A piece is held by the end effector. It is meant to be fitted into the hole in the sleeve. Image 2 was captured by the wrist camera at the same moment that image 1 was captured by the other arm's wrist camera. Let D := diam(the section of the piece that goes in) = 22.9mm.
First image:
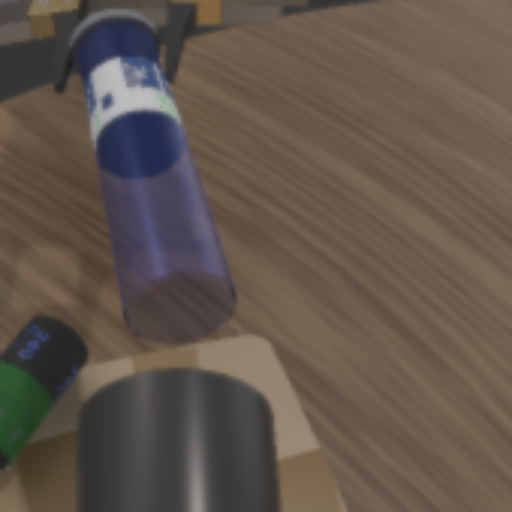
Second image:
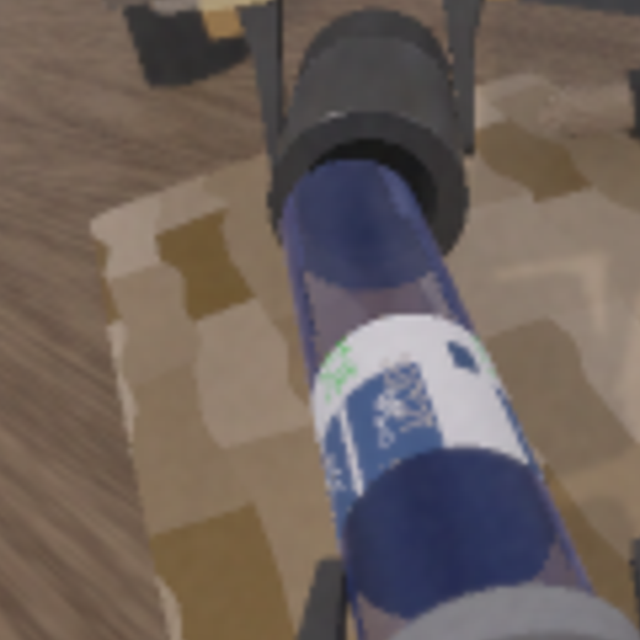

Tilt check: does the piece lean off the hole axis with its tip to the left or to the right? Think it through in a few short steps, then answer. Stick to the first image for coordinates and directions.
Tip at (181, 313)
50 mm back along its center line: (145, 165)
If it were straight, that would be at (176, 162)
The difference has a component of 30.8 px to the left
At about 4.17 px/mm, that's 30.8 / 4.17 = 7.4 mm
Its tail end leans asin(7.4 / 50) = 9° that way, so its tip points to the right
Final answer: Right
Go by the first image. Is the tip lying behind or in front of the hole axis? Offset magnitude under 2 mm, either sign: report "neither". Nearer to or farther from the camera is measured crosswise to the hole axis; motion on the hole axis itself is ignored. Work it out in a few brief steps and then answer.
The first image: tip at (181, 313), hole at (175, 422)
The second image: tip at (349, 221), hole at (368, 203)
Let g be the gap along the axis, d the offset away from the first image's camera, and s the offset to the right in the first image
s ≈ 1.8 mm
In the first image it looks 22.1 mm out along the axis: 0.86 g - 0.51 d = 22.1
In the second image it looks 3.2 mm out along the axis: 0.38 g + 0.91 d + 0.18 s = 3.2
Solving: g = 22.1 mm, d = -6.1 mm
Final answer: In front
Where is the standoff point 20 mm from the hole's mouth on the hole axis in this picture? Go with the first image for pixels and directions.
(173, 339)
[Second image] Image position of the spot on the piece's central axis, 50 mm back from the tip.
(394, 362)
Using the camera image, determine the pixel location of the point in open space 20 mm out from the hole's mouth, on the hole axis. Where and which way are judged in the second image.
(365, 247)
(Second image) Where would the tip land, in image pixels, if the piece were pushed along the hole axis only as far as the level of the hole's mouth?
(353, 175)
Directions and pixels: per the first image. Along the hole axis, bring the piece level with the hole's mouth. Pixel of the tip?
(184, 405)
